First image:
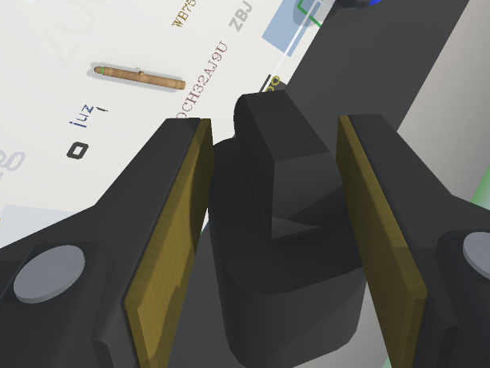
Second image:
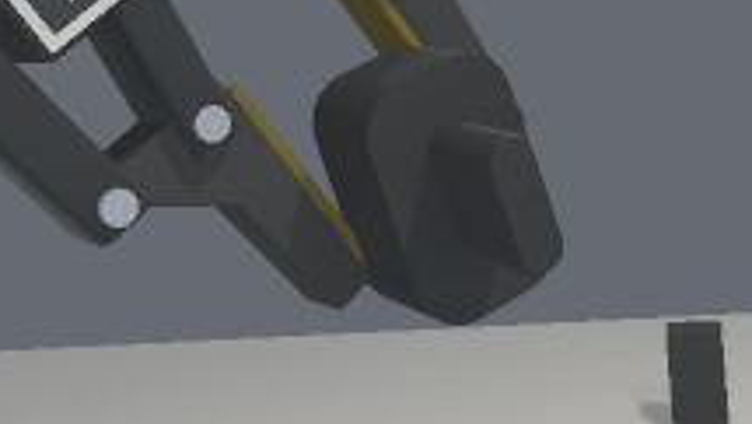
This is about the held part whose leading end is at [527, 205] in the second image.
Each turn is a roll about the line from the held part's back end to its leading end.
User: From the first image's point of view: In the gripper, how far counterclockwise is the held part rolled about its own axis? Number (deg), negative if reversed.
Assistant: +16.8
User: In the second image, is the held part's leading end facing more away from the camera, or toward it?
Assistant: Toward
